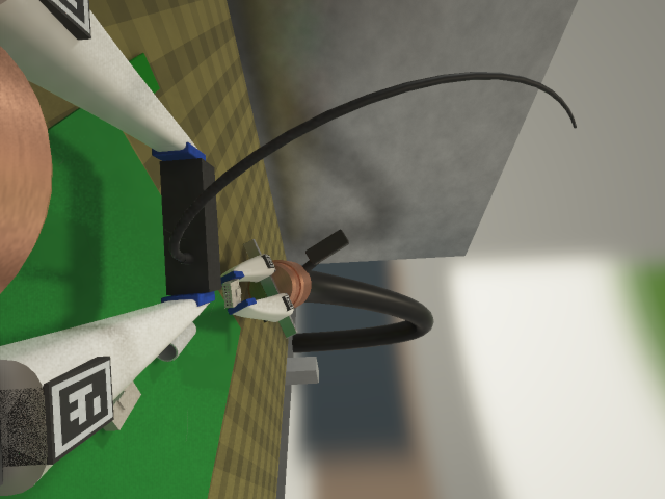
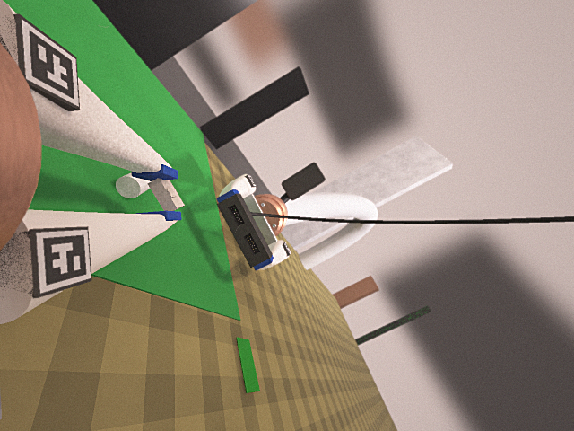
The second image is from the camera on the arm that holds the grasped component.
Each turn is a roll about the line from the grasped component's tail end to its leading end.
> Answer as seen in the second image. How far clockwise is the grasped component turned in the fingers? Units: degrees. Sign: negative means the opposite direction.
-23

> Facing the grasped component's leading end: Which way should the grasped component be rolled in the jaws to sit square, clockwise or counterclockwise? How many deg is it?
23° counterclockwise

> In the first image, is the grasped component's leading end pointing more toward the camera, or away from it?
toward
